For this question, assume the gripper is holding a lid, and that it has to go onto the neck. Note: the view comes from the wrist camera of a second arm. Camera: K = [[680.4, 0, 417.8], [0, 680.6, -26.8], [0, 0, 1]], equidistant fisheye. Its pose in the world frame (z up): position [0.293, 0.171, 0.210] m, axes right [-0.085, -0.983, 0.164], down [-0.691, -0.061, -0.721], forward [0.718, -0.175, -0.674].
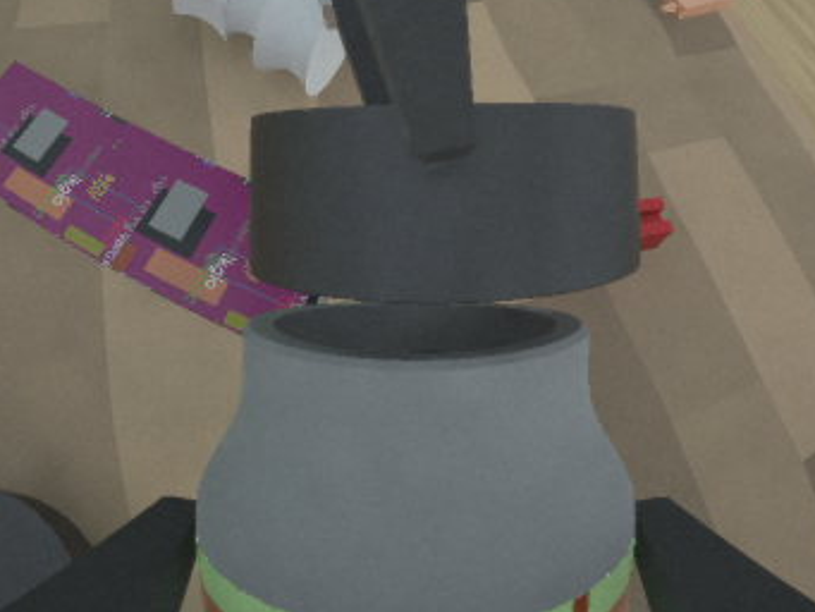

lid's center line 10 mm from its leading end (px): (444, 204)
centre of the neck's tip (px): (415, 323)
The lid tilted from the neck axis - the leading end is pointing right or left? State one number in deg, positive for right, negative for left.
1
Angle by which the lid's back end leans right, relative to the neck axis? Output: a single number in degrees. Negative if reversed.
-1
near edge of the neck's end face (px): (410, 360)
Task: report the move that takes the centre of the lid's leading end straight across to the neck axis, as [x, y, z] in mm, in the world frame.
[2.9, 3.3, -5.6]
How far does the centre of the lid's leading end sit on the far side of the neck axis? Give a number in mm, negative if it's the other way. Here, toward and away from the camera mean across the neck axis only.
-5.6
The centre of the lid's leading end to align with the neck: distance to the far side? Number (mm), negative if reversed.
5.6
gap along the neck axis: 9.5 mm
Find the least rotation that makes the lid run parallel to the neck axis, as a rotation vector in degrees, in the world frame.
[0, 2, -1]
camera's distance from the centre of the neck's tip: 11.2 cm
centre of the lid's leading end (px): (444, 269)
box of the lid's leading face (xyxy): [250, 249, 639, 304]
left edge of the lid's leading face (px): (255, 265)
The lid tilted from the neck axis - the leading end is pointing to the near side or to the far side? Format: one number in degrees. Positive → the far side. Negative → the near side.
2
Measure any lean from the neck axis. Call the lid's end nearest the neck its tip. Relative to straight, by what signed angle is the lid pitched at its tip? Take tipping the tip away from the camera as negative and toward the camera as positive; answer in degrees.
-2°
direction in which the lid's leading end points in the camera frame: [0.01, 0.96, -0.30]
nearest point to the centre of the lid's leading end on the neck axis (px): (415, 266)
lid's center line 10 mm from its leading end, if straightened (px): (444, 204)
